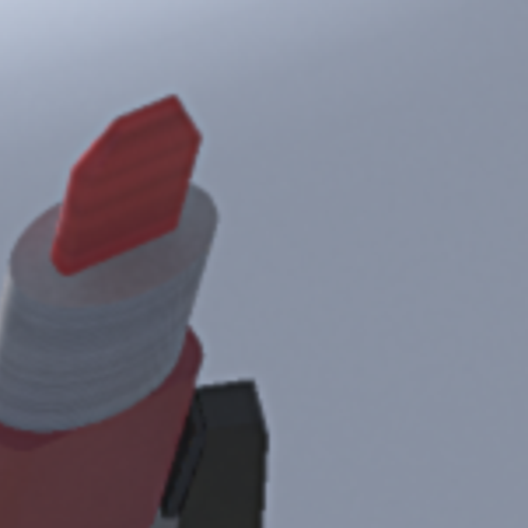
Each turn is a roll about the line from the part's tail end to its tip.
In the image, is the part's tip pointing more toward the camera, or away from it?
toward
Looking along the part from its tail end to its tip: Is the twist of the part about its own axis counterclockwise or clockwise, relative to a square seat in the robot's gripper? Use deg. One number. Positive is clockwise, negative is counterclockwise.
18
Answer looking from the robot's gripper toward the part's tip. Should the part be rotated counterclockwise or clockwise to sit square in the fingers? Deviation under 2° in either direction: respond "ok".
counterclockwise
